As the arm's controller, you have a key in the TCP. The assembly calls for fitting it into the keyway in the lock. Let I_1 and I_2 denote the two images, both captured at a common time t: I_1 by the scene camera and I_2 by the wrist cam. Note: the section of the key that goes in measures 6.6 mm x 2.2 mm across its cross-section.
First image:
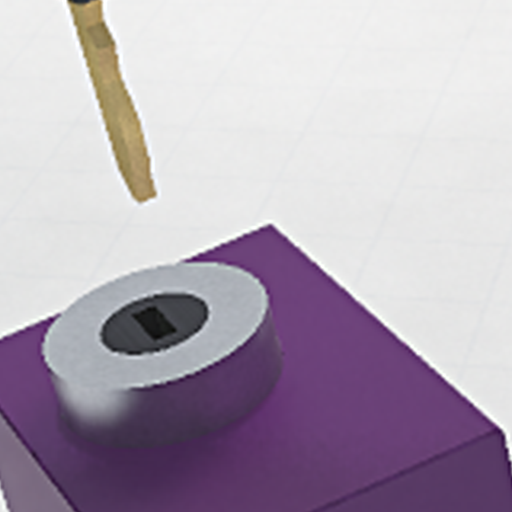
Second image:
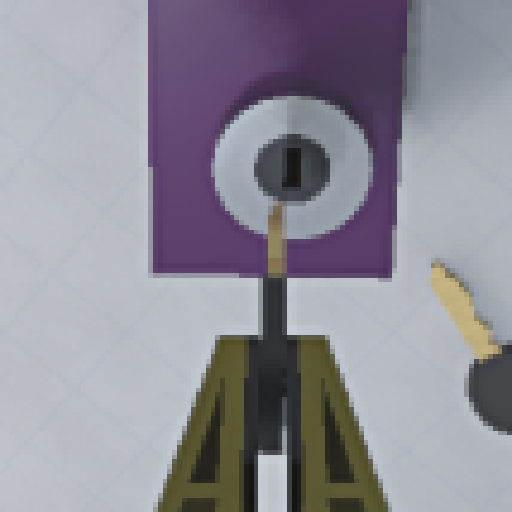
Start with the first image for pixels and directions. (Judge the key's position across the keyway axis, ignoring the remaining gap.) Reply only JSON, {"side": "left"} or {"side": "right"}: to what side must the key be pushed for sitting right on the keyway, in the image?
{"side": "left"}

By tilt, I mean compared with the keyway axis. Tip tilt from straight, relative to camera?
6° toward the camera.
